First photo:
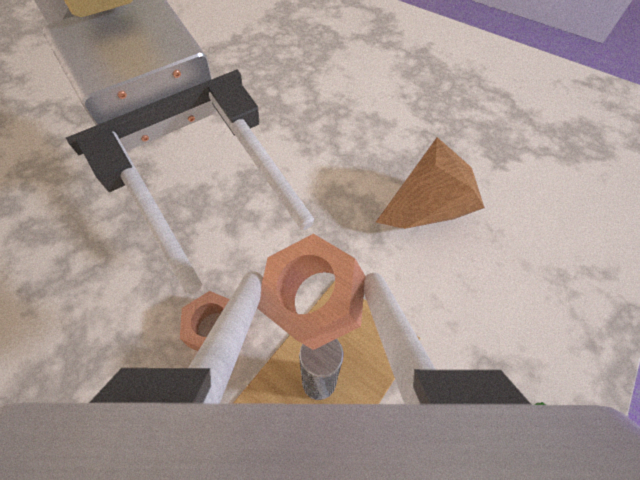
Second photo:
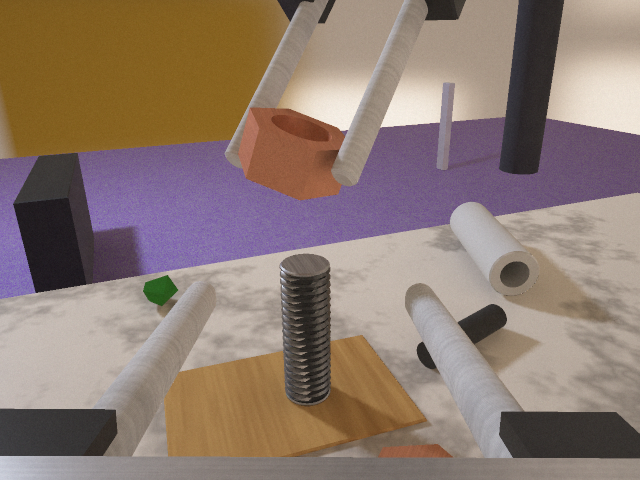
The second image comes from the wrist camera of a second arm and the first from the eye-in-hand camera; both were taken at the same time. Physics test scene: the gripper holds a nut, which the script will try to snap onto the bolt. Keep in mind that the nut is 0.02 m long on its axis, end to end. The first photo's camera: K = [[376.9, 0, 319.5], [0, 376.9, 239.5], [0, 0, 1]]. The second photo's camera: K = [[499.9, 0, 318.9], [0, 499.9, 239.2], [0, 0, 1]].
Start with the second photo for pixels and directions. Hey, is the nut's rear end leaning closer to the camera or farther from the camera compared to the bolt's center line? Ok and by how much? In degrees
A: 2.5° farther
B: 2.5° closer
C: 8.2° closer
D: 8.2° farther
C
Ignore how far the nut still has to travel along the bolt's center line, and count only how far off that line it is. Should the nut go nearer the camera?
No
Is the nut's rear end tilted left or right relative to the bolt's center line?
right
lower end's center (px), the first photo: (321, 298)
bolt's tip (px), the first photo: (321, 353)
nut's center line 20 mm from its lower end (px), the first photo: (305, 283)
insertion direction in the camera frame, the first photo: [-0.02, 0.52, 0.85]
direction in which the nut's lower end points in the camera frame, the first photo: [0.31, 0.43, 0.85]
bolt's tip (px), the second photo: (304, 263)
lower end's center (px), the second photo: (287, 174)
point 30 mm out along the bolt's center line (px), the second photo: (303, 200)
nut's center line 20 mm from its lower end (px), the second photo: (301, 128)
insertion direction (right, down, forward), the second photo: [0.01, 0.93, 0.38]
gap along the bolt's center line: 45 mm
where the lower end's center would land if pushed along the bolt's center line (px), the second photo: (291, 273)
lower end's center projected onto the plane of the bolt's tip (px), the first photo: (319, 331)
